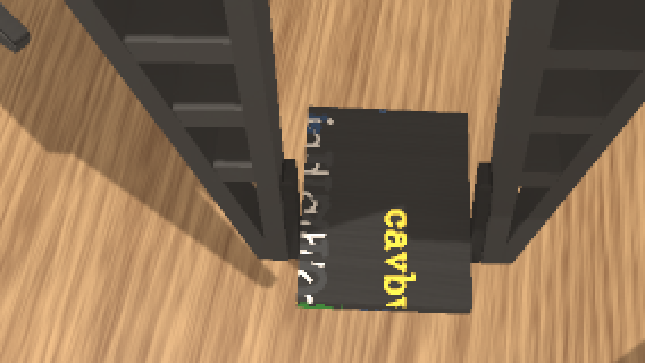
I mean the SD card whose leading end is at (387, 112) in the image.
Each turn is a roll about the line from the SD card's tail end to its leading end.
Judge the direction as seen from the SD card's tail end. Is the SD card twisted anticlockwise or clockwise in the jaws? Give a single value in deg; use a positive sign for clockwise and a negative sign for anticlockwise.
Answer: +3

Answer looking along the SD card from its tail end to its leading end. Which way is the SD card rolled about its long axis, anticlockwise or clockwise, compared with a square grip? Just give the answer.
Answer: Clockwise

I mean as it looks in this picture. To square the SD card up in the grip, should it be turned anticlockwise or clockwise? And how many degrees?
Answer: 3° anticlockwise
